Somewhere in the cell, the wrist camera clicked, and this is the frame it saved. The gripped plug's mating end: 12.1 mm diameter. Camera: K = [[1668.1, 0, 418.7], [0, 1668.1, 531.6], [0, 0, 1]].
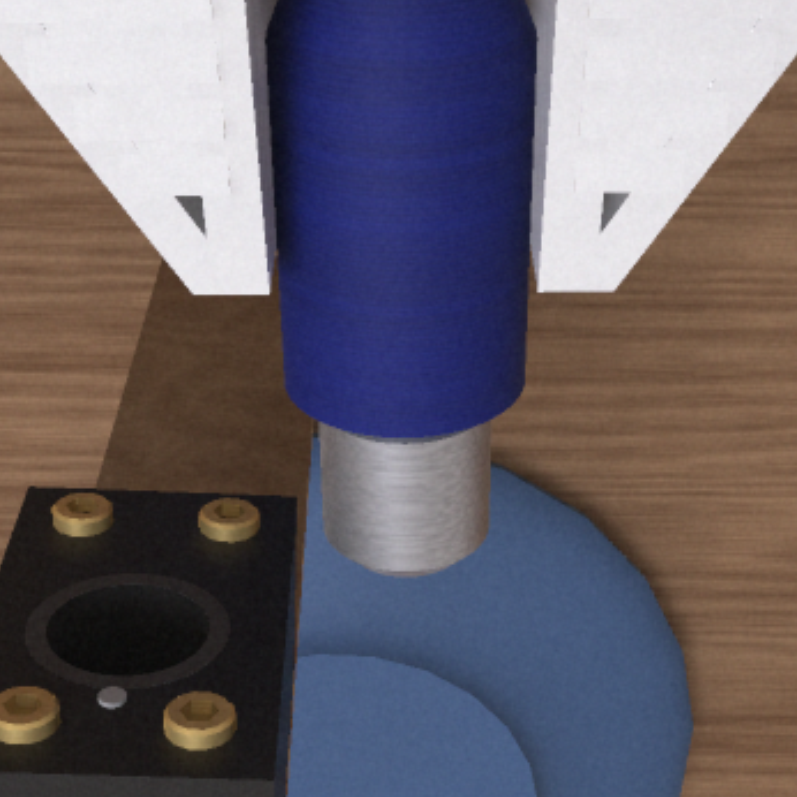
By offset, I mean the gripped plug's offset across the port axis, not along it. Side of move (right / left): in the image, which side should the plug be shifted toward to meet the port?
Left
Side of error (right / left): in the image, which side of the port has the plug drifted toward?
Right
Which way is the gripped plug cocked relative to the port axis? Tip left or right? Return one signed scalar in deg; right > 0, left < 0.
3.7
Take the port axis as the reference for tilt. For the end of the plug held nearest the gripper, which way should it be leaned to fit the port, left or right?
right
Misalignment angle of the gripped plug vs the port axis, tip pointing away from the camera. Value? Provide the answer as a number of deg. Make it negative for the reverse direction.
3.0
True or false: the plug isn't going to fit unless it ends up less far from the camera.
False
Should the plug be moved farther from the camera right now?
Yes
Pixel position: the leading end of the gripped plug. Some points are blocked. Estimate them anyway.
(406, 543)
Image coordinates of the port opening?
(128, 628)
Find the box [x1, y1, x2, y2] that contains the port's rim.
[46, 584, 209, 676]
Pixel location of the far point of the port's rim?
(134, 584)
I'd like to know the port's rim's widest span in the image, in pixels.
164 px
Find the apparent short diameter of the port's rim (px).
91 px
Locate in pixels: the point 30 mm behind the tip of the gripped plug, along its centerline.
(402, 153)
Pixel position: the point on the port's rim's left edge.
(46, 628)
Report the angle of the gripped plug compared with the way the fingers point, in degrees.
0.2°
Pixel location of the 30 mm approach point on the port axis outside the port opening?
(113, 257)
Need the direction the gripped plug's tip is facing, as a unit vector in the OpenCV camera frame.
[0.00, 0.83, 0.56]
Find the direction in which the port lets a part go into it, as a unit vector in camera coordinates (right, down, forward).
[-0.06, 0.85, 0.52]
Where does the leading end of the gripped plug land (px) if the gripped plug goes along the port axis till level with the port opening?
(400, 645)
